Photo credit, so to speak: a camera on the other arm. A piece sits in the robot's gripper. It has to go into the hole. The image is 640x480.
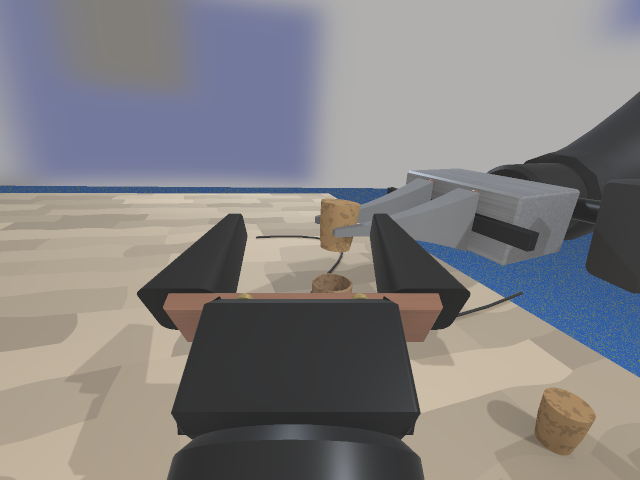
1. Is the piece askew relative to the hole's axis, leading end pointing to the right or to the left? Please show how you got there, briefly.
Leading end at [335, 247]
20 mm back along its center line: [339, 211]
If it were straight, that would be at [338, 211]
The difference has a component of 1.7 px to the right
At about 1.92 px/mm, that's 1.7 / 1.92 = 0.9 mm
Its rear end leans asin(0.9 / 20) = 3° that way, so its leading end points to the left
So: left

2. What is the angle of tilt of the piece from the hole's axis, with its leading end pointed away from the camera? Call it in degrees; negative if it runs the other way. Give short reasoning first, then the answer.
If it were straight, the piece would be seen about 69° from end-on
It's seen about 73° from end-on
Its rear end leans 73 - 69 = 4° further from the camera, so its leading end points nearer to the camera
So: -4
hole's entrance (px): [332, 282]
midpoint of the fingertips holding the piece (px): [324, 226]
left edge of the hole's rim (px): [314, 280]
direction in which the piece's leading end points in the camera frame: [-0.11, 0.95, 0.28]
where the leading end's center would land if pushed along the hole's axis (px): [332, 281]
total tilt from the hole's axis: 4°
